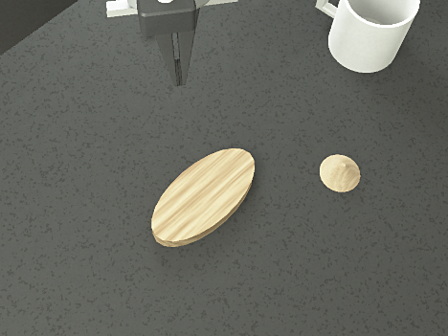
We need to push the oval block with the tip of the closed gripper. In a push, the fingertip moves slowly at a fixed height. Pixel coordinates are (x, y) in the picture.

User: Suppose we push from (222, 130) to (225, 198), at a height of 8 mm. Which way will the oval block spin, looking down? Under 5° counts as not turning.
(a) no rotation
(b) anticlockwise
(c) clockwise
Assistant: c
